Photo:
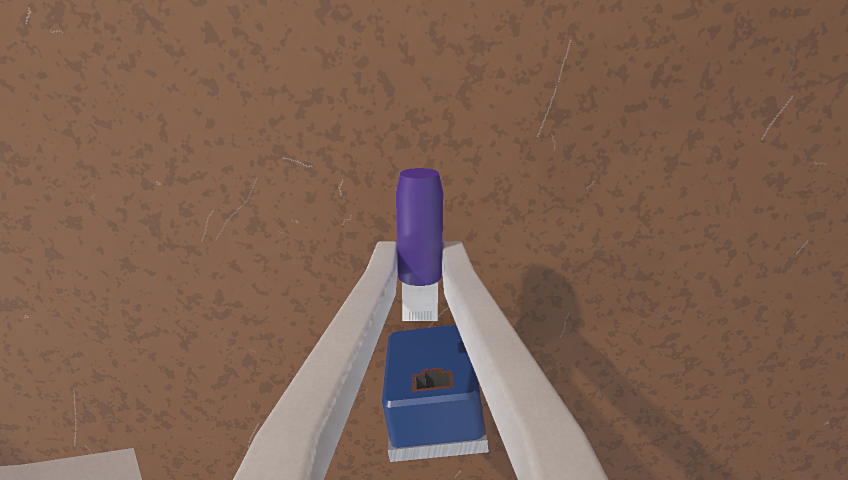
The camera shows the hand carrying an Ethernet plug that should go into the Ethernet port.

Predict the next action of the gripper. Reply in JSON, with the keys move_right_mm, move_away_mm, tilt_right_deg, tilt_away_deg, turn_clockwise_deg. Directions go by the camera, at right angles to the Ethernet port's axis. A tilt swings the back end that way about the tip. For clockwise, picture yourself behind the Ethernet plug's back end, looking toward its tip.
{"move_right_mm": 0.8, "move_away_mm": -3.8, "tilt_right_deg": -7, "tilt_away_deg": 1, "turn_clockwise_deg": 0}

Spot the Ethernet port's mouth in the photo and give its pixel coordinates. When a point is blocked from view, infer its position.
(432, 381)

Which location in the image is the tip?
(420, 316)

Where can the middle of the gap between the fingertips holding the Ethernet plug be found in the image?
(419, 255)

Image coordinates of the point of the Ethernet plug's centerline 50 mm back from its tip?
(419, 174)

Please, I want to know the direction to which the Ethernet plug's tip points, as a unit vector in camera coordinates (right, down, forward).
[0.00, 0.91, 0.41]

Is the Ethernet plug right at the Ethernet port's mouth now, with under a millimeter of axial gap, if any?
no

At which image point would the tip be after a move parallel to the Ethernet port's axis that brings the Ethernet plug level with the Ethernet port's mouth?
(429, 374)
